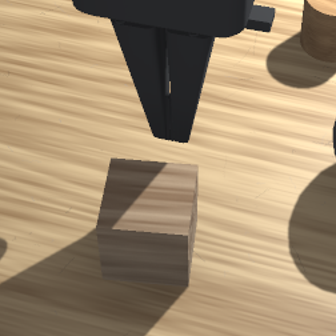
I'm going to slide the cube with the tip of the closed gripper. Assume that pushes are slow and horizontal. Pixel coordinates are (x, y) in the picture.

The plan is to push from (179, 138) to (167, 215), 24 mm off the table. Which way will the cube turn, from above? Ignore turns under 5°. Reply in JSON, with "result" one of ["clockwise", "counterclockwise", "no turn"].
{"result": "clockwise"}
